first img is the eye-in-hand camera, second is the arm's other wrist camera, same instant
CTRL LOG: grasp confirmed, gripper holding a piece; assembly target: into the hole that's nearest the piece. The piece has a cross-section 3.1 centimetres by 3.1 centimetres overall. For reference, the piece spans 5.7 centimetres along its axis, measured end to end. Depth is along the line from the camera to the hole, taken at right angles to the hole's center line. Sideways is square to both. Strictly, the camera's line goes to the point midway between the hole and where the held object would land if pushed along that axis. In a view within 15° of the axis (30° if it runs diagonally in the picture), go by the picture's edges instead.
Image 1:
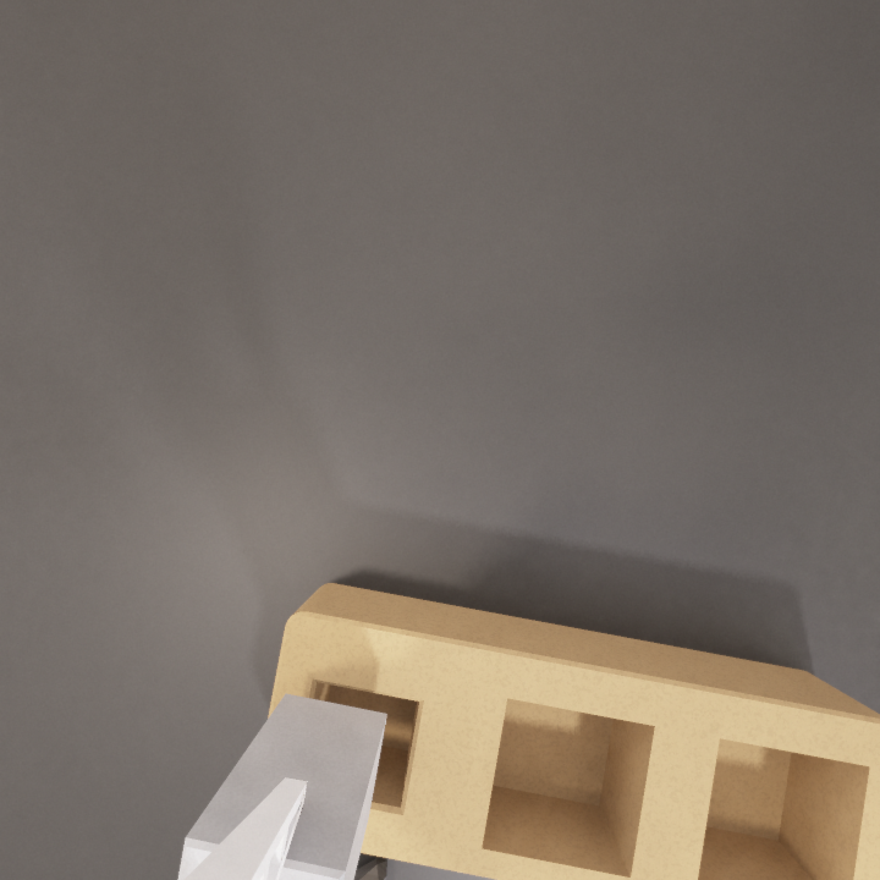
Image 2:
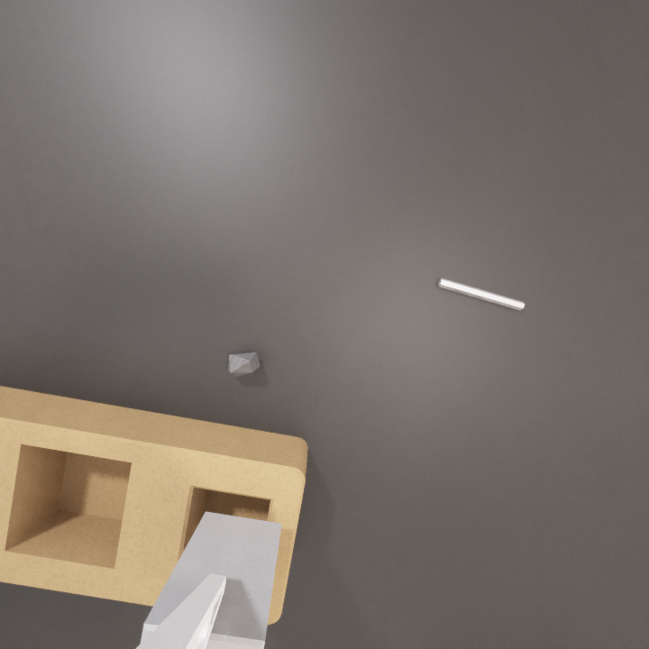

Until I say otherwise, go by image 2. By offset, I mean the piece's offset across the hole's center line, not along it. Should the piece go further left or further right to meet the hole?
left
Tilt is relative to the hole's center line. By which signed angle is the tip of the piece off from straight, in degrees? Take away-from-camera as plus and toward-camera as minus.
+2°
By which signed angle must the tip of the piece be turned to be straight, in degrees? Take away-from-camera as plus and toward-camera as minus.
-2°
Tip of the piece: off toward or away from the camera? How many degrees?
Away, 2°
